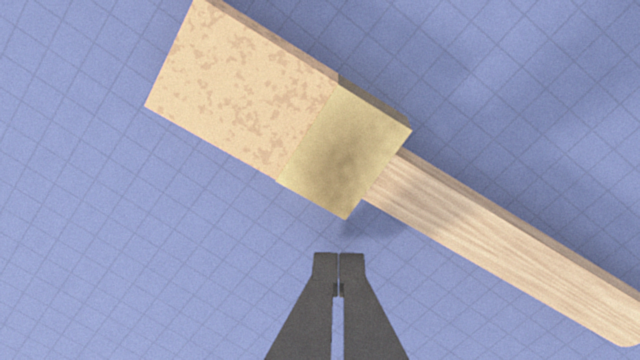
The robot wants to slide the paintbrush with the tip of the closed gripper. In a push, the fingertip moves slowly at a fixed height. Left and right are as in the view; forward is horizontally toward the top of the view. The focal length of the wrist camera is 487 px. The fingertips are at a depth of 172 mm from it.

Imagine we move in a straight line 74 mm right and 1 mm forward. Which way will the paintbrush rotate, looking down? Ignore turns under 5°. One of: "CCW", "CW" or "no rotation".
CCW

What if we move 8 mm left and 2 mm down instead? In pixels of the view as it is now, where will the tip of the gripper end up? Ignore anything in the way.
[315, 255]
